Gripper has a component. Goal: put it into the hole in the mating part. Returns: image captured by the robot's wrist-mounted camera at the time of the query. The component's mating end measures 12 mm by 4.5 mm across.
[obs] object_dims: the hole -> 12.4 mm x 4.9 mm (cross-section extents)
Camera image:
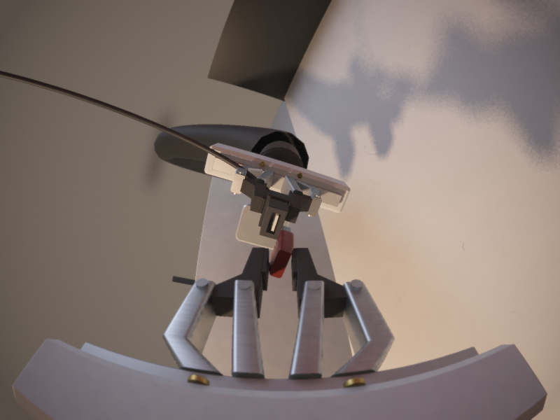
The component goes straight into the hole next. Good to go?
No. Tilt the component's rear end 3° right and 5° farther from the camera, pivoting on its tip. Turn it 2° counterclockwise, as seen from its rear end. Shift the component 6 mm left and 7 mm closer to the camera. Then slide it straight in.
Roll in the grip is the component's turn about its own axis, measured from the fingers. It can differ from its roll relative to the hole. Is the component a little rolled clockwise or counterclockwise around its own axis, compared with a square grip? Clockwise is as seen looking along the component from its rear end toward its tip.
clockwise
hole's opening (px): [273, 223]
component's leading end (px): [283, 236]
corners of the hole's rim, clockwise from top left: [272, 212], [281, 214], [274, 234], [265, 232]
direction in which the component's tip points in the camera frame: [0.06, -0.29, 0.96]
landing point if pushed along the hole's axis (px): [283, 235]
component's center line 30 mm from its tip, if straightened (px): [283, 268]
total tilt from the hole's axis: 6°
